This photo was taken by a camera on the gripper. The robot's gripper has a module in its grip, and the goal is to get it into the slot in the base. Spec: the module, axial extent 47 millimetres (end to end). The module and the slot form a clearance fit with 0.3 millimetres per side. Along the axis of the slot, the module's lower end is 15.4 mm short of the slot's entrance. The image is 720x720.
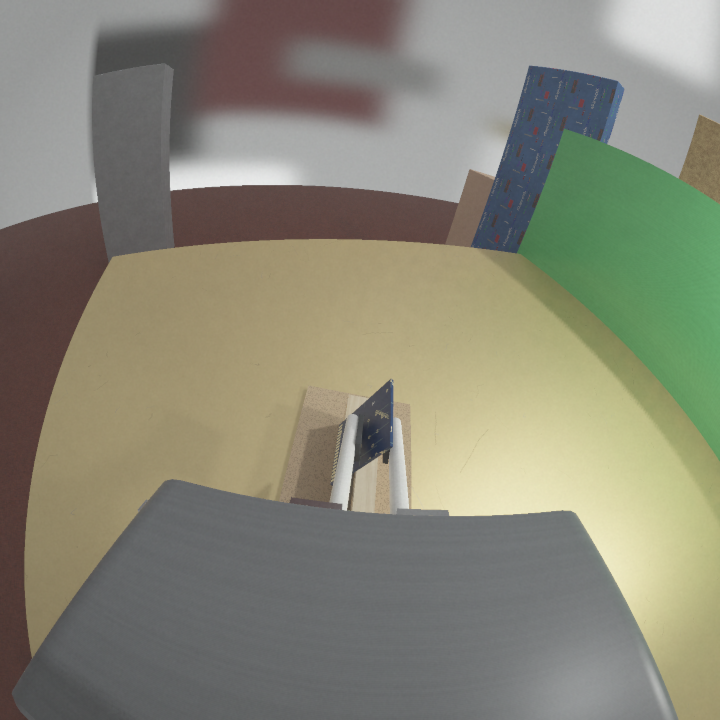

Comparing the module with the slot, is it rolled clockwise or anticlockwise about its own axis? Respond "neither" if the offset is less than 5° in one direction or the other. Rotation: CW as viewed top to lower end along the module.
neither
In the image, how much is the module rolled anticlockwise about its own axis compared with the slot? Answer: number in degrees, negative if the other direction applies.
0
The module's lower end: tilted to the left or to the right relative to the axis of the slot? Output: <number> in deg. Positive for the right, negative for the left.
-24
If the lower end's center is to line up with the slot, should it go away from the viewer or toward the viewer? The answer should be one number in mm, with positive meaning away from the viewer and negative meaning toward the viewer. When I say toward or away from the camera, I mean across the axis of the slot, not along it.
-3
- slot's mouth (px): [352, 478]
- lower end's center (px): [336, 453]
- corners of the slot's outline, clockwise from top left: [354, 449], [357, 450], [351, 510], [347, 509]
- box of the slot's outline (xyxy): [347, 449, 357, 510]
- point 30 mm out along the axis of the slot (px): [362, 452]
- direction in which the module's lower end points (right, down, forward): [-0.57, 0.60, 0.57]
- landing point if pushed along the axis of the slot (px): [332, 467]
